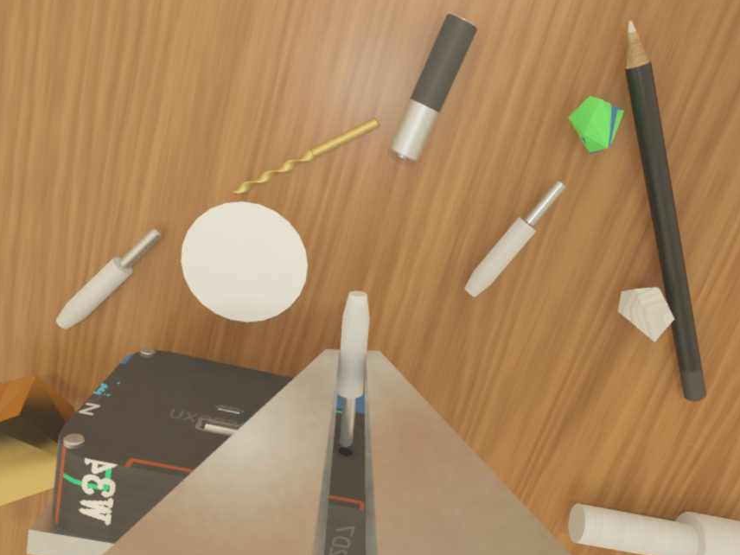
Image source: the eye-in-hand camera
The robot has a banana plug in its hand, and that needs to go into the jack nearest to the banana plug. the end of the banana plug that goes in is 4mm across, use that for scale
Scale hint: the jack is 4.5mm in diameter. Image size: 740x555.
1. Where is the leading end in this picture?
(345, 444)
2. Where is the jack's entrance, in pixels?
(345, 452)
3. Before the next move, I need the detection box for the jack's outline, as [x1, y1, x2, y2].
[338, 447, 352, 456]
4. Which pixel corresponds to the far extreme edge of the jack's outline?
(346, 448)
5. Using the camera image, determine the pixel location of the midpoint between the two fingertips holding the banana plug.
(352, 360)
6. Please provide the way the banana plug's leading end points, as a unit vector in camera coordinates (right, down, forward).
[-0.10, 0.94, 0.32]
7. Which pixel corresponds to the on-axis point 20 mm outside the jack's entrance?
(360, 395)
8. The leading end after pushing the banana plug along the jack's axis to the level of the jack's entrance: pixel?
(344, 449)
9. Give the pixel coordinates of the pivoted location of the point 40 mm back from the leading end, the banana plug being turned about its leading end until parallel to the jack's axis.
(377, 327)
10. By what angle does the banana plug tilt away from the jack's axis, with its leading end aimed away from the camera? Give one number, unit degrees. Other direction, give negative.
1
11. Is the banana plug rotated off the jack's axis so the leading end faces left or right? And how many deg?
right, 9 degrees
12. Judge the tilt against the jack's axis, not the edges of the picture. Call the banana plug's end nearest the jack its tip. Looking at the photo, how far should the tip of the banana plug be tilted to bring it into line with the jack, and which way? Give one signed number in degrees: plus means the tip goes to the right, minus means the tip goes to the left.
-9°
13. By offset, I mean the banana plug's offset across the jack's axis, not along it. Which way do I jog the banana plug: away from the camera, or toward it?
toward
